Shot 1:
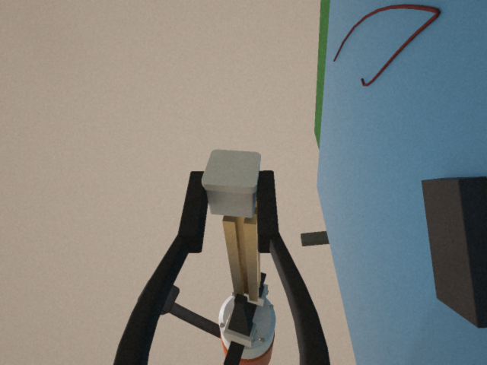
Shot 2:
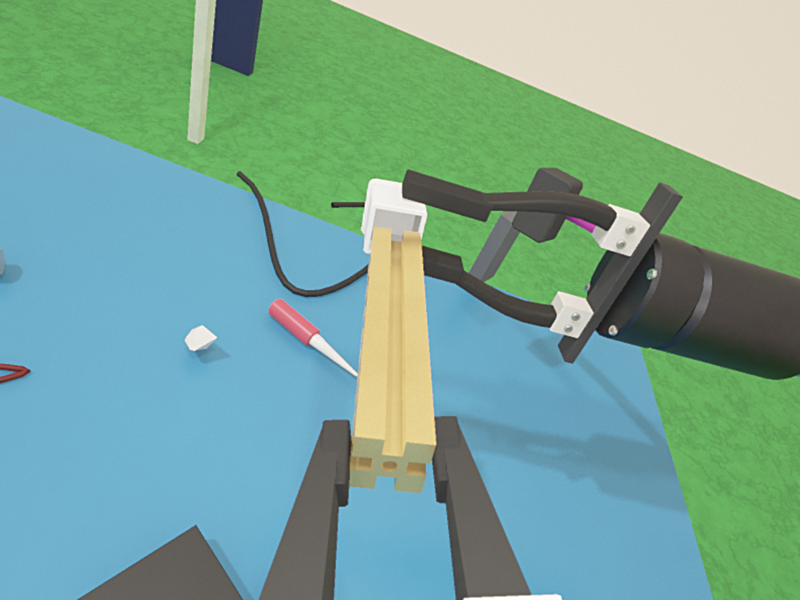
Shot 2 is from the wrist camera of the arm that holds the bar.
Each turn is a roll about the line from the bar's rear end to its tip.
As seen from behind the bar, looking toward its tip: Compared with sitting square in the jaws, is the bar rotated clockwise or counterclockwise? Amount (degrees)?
9° clockwise
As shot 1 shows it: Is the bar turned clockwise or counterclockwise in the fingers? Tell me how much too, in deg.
9° counterclockwise
